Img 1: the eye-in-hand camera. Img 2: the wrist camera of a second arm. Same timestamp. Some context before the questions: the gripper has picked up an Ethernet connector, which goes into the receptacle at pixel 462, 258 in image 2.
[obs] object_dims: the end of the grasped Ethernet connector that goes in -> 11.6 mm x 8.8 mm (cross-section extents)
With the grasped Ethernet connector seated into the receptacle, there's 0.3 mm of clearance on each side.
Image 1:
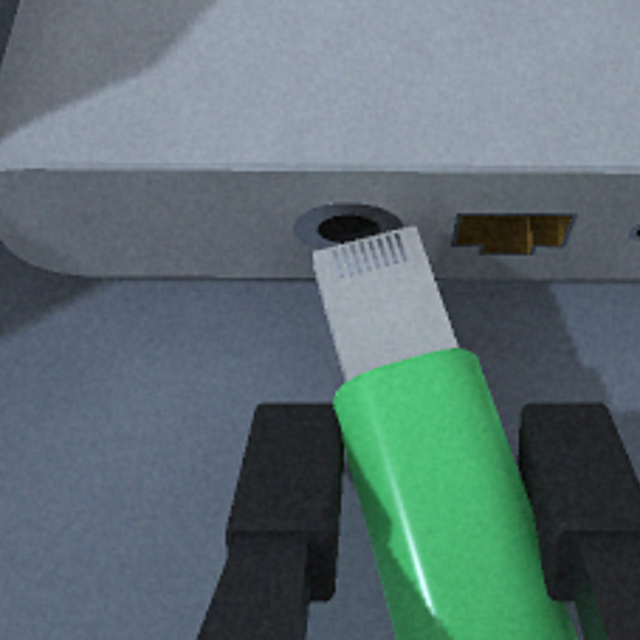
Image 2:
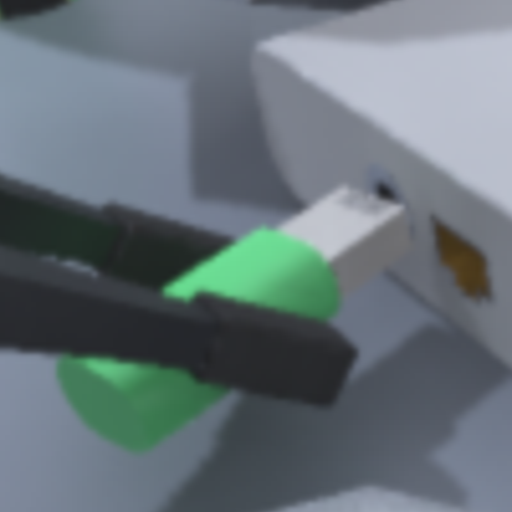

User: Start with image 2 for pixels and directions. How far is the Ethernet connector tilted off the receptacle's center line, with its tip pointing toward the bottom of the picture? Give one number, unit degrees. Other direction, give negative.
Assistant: -10
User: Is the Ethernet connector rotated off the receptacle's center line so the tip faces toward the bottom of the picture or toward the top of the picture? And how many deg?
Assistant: 10° up
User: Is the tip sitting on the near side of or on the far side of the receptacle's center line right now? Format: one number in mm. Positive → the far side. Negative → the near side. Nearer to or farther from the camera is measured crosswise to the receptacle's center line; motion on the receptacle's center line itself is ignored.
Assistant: 13.6
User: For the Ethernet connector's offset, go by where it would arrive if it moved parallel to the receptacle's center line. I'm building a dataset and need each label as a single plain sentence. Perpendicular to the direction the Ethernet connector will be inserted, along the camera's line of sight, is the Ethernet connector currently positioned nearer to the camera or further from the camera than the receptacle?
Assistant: It is positioned further from the camera.
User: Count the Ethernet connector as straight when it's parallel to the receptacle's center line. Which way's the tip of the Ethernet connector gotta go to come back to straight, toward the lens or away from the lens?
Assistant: Toward
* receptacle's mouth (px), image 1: [512, 230]
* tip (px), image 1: [364, 250]
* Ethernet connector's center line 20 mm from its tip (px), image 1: [418, 423]
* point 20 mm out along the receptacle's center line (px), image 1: [527, 405]
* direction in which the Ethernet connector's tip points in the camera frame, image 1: [-0.28, -0.82, 0.49]
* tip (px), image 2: [379, 216]
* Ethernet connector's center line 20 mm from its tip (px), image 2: [270, 291]
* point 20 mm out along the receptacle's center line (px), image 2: [324, 322]
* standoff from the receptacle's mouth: 2.7 mm
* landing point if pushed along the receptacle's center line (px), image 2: [396, 209]
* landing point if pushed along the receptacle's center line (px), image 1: [364, 229]
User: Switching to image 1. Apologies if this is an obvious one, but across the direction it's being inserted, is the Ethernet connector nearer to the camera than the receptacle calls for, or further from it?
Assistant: nearer
